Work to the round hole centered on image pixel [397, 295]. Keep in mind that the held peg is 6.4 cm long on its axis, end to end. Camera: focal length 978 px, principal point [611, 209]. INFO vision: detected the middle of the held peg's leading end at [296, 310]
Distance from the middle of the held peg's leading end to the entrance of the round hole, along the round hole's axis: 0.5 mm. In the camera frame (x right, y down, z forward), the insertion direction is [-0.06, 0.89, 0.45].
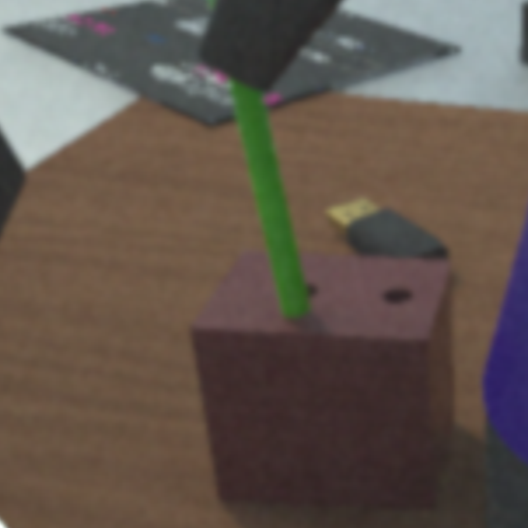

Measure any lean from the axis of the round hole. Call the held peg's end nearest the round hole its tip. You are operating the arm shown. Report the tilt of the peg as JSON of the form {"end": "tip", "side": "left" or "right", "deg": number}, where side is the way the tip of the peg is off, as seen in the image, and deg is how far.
{"end": "tip", "side": "right", "deg": 6}
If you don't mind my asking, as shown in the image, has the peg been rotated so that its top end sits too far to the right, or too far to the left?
Its top end sits 6° too far to the left.
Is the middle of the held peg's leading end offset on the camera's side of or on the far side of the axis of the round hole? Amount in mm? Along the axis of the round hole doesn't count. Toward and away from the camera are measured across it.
2.2 mm to the camera's side
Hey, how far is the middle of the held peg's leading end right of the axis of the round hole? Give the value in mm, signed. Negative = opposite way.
-17.5
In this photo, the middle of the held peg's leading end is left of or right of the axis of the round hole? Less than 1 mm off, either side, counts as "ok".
left
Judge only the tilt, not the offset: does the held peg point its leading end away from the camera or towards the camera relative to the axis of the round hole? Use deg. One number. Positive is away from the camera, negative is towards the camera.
-4
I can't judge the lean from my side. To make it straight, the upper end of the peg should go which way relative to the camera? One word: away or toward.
toward
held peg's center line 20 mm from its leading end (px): [272, 206]
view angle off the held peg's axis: 63°
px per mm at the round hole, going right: 5.6
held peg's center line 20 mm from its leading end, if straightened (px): [285, 208]
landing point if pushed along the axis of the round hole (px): [296, 312]
